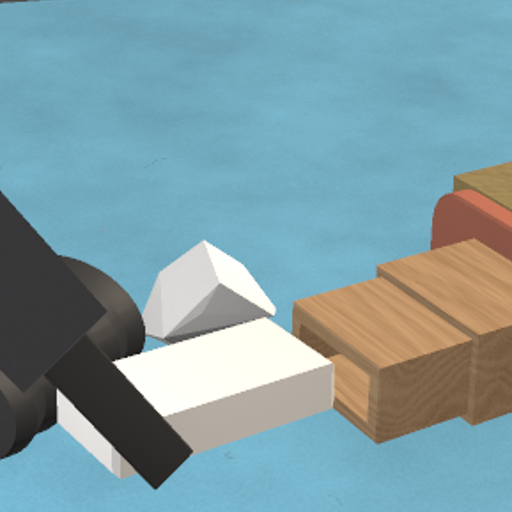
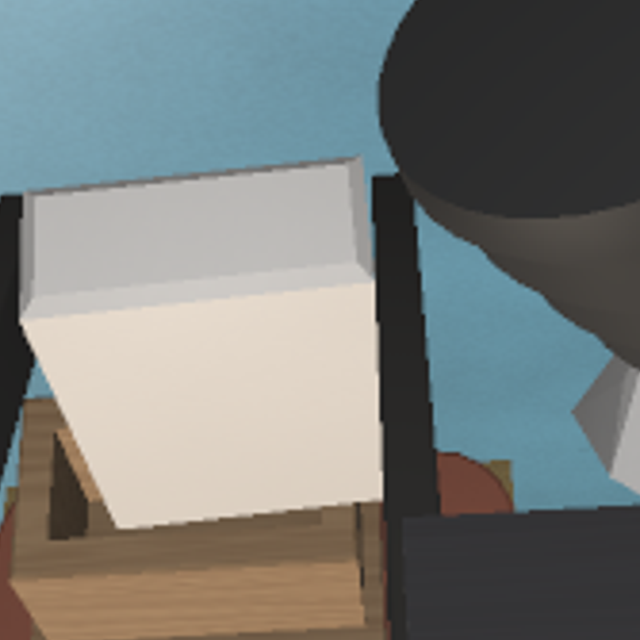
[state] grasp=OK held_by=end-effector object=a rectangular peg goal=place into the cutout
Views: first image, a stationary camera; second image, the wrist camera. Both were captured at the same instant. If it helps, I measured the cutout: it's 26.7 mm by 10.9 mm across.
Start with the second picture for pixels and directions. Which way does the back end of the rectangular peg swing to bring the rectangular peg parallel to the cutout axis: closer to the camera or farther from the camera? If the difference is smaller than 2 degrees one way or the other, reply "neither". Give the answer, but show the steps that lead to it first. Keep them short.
If it were straight, the rectangular peg would be seen about 19° from end-on
It's seen about 19° from end-on
Its back end leans 19 - 19 = 0°
So: neither
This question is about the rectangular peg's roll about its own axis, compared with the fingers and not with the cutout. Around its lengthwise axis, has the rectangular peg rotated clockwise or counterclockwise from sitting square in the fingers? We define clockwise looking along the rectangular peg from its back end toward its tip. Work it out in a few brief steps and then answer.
Across its tip, its midline runs from x=131, y=477 to x=374, y=449
Square in the fingers, that would run from x=131, y=470 to x=375, y=456
So it's rolled about 3° counterclockwise
So: counterclockwise
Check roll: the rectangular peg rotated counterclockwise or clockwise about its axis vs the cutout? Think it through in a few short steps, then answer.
Across its tip, its midline runs from x=131, y=477 to x=374, y=449
Matched to the cutout, that would run from x=131, y=470 to x=375, y=456
So it's rolled about 3° counterclockwise
So: counterclockwise
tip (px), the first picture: x=302, y=360
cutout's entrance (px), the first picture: x=332, y=371
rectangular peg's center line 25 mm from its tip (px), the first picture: x=202, y=391
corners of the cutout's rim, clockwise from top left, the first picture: x=300, y=322, x=369, y=376, x=367, y=422, x=298, y=366
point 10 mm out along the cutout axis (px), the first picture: x=293, y=383
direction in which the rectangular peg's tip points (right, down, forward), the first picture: [0.81, -0.14, 0.57]
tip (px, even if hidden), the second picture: x=253, y=463
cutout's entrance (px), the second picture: x=185, y=476
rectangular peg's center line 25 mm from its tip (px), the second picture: x=228, y=366
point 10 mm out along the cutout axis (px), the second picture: x=174, y=441
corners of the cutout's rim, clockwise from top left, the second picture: x=54, y=428, x=318, y=414, x=321, y=525, x=47, y=540
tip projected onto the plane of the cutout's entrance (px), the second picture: x=256, y=474
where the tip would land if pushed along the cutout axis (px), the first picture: x=315, y=356
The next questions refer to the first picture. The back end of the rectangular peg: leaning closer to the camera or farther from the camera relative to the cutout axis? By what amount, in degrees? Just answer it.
0 degrees
